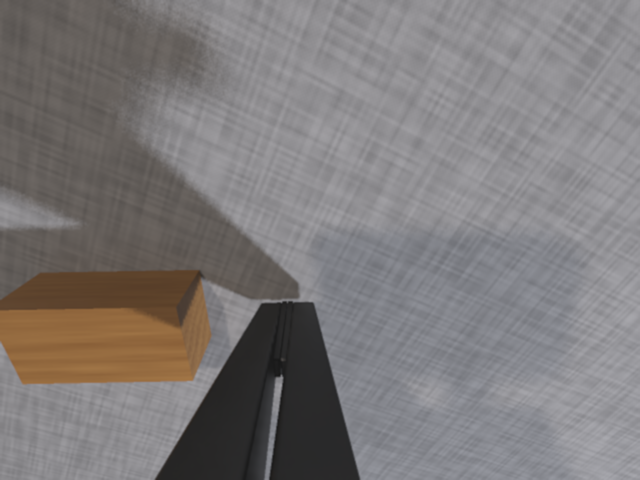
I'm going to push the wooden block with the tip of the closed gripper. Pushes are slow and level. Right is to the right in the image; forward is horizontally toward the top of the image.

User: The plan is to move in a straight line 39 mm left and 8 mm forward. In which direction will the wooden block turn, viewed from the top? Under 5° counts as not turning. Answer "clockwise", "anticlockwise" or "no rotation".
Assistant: anticlockwise

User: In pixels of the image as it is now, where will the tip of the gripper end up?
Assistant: (158, 288)

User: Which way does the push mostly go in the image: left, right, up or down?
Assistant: left

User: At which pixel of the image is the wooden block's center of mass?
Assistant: (114, 325)

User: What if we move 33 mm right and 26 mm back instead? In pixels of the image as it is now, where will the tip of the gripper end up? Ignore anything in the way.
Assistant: (386, 370)

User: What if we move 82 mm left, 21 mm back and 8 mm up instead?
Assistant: (30, 379)
